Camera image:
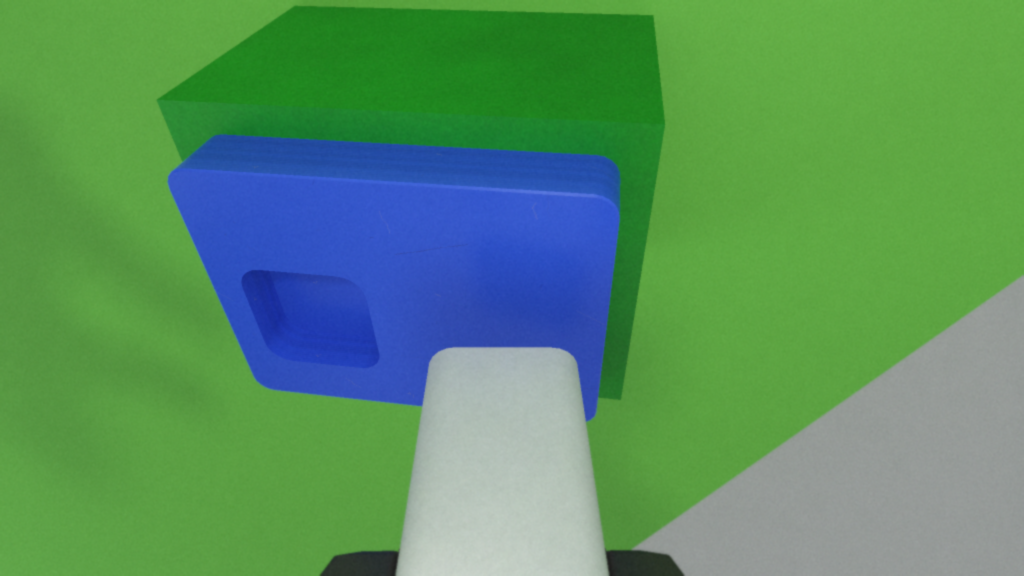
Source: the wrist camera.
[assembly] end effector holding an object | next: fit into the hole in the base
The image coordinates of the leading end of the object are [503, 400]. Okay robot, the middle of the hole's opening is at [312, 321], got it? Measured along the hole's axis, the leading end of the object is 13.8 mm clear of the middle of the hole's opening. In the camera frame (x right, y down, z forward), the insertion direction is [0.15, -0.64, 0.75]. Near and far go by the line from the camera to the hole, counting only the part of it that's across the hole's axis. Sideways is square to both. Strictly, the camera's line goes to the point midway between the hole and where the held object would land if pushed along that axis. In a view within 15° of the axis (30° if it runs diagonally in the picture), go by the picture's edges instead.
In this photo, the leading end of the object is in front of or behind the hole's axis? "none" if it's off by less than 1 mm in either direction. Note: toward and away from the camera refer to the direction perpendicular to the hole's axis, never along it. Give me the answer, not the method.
in front
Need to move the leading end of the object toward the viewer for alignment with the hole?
no
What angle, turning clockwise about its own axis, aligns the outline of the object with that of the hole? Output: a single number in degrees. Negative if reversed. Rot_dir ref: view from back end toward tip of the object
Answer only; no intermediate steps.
-1
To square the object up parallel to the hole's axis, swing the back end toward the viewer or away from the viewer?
away
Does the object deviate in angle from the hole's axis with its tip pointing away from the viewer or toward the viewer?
away
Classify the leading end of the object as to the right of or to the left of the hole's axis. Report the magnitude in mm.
33.9 mm right
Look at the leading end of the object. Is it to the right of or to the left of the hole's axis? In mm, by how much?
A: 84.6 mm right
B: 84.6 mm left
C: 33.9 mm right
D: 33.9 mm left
C
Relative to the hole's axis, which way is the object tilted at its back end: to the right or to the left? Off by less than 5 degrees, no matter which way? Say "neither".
right
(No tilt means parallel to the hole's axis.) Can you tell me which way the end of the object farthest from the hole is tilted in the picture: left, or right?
Right
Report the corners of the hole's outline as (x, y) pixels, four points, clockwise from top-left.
[234, 267], [361, 278], [383, 370], [271, 358]
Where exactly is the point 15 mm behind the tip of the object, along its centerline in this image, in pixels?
[502, 481]
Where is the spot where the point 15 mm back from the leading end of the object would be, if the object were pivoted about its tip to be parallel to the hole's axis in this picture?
[485, 487]
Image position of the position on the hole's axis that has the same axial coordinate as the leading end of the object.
[279, 379]
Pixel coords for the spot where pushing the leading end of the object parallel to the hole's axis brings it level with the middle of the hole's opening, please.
[515, 337]
